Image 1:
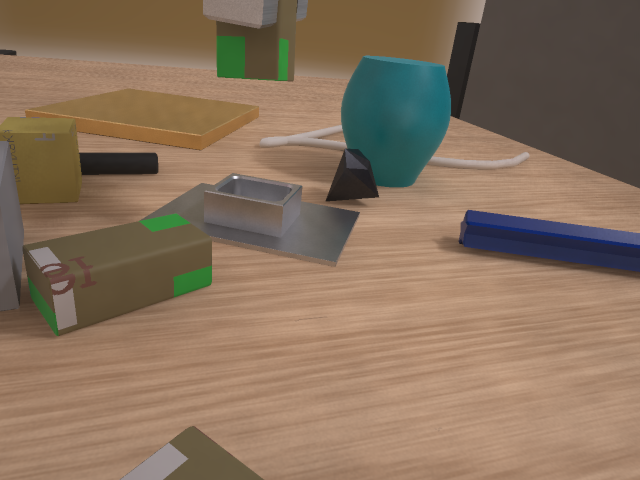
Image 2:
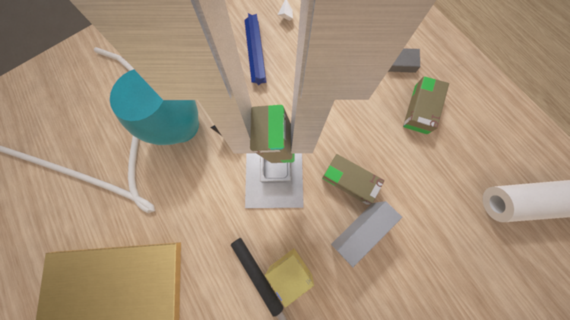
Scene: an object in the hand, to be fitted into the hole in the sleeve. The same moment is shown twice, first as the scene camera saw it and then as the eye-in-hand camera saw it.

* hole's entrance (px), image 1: [255, 187]
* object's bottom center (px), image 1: [256, 79]
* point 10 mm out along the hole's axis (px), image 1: [256, 165]
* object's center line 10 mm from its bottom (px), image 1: [256, 50]
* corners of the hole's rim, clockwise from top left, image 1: [214, 189], [235, 175], [294, 186], [278, 201]
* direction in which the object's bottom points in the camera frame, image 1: [-0.06, 0.95, 0.31]
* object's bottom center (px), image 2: [282, 146]
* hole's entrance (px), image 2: [275, 162]
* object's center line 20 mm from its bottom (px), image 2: [276, 139]
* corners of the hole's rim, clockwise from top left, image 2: [263, 148], [286, 147], [287, 177], [263, 177]
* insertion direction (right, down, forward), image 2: [0.08, 0.22, 0.97]
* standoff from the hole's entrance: 46.1 mm
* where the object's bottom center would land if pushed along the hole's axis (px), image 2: [285, 160]
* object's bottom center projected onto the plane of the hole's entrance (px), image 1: [251, 195]

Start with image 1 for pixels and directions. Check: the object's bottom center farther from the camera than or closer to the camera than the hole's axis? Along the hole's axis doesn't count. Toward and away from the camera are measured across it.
closer

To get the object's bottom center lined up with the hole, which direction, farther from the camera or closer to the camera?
farther

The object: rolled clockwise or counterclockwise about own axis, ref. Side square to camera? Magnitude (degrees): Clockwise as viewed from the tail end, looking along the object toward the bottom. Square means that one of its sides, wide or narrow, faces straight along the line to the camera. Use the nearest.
21° clockwise

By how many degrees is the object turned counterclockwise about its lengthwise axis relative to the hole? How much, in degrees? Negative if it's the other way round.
0

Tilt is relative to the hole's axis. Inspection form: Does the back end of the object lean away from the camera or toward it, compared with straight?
The back end leans 6° away from the camera.

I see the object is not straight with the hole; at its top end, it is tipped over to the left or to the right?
It is tipped to the left.

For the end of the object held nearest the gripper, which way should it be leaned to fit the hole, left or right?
right

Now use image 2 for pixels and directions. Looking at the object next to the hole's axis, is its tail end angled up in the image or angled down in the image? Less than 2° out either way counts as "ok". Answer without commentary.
down

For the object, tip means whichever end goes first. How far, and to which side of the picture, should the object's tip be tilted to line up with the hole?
5° to the left
